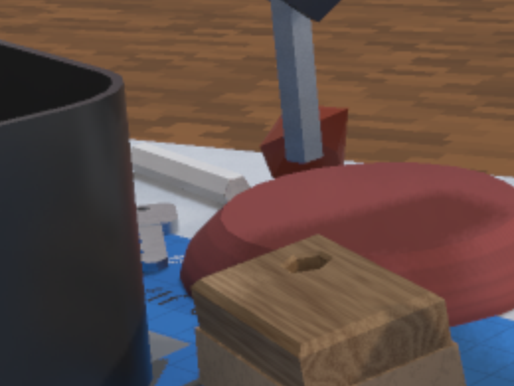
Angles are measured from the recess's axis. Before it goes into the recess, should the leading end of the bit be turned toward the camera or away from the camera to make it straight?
toward
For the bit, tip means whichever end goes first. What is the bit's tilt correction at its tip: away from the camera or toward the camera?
The tip needs 5.1° toward the camera.
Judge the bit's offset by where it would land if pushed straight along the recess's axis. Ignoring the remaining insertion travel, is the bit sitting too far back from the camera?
Yes.
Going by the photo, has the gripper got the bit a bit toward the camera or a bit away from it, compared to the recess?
A bit away from the camera, 2.3 mm.
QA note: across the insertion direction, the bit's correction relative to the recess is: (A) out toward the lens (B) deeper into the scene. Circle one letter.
A
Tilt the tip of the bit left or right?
Right
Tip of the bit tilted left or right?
Left
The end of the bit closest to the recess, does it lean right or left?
It leans left.
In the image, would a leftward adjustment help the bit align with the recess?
Yes
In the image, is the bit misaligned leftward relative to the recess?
No
